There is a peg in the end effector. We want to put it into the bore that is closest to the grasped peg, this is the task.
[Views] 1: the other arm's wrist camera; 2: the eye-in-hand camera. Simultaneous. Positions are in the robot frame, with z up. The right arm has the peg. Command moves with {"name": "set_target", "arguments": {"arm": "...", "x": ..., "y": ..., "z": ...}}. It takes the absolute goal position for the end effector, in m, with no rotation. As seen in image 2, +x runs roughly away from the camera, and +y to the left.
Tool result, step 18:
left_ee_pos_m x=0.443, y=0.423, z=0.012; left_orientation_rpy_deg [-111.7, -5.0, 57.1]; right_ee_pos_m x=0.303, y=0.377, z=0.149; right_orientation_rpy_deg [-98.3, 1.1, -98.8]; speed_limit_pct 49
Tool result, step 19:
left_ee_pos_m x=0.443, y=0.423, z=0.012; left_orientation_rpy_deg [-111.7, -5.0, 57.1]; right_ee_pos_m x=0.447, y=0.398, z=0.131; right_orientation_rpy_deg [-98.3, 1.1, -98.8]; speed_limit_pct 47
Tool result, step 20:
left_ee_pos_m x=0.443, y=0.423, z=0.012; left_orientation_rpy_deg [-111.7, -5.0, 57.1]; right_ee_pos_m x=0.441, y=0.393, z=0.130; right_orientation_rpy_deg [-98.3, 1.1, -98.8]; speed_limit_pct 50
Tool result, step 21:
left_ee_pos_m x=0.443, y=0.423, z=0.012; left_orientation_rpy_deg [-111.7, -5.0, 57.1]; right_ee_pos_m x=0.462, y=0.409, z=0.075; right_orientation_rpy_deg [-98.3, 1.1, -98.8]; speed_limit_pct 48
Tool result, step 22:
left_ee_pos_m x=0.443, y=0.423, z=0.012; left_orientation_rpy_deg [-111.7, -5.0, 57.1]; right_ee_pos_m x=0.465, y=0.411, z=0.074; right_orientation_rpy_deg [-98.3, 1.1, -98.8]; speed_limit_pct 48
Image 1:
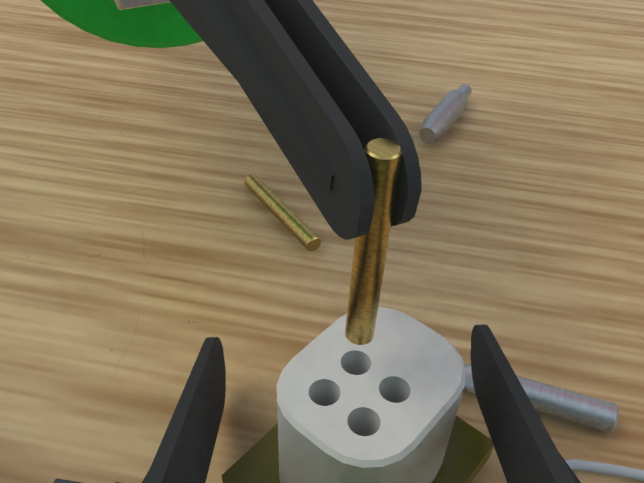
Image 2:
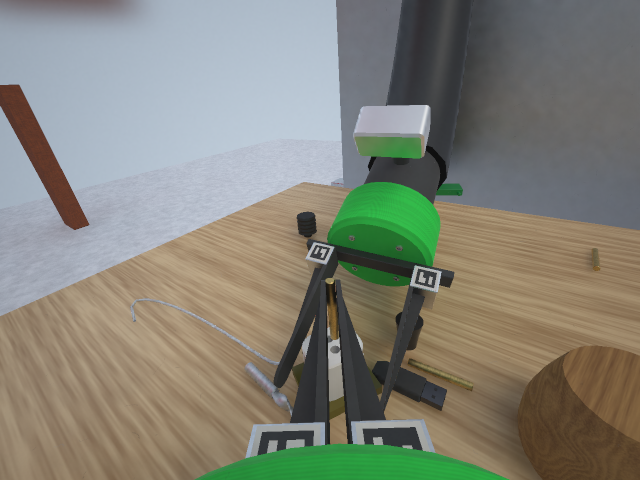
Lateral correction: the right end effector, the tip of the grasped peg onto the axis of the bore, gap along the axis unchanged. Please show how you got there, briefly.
Now at x=0.465, y=0.411, z=0.074
Move by x=-0.001, y=0.001, z=0.000
x: 0.465 - 0.001 = 0.464
y: 0.411 + 0.001 = 0.412
z: 0.074 + 0.000 = 0.074
Answer: {"name": "set_target", "arguments": {"arm": "right", "x": 0.464, "y": 0.412, "z": 0.074}}

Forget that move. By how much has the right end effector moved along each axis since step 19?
x=0.018, y=0.013, z=-0.057
